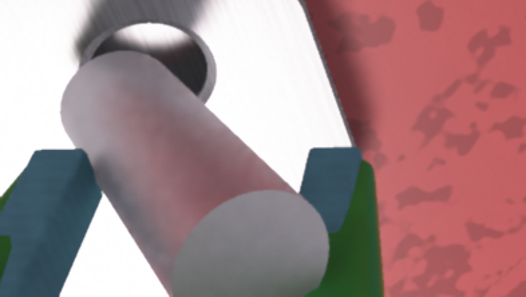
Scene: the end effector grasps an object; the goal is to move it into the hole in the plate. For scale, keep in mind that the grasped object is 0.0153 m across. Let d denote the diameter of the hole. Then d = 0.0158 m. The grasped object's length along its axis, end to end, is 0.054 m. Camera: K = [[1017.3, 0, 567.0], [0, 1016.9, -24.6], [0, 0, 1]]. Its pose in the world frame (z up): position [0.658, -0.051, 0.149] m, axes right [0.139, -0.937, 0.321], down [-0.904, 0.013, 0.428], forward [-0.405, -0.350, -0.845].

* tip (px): x=120, y=104
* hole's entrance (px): x=149, y=76
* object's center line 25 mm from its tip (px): x=170, y=165
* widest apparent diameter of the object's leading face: 121 px
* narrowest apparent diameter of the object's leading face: 103 px
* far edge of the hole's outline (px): x=145, y=122
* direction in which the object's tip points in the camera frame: [-0.59, -0.19, 0.79]
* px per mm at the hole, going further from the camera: 6.1
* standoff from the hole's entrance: 4.8 mm
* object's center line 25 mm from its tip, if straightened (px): x=109, y=218
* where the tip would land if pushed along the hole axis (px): x=121, y=86

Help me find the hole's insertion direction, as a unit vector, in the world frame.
[0.00, 0.00, -1.00]

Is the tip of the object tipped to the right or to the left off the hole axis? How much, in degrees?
left, 14°

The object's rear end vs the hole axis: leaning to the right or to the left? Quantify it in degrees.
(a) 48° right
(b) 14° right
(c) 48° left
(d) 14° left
b

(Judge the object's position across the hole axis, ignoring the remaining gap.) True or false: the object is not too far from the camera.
False

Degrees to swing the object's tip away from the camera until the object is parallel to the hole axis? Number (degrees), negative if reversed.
-15

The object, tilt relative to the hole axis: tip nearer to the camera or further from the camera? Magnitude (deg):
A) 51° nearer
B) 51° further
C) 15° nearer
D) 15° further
D

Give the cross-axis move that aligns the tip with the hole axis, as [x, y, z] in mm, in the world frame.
[1.5, -3.6, 0.0]

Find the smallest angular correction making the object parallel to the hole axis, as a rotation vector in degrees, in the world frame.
[-16, -14, 0]
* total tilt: 21°
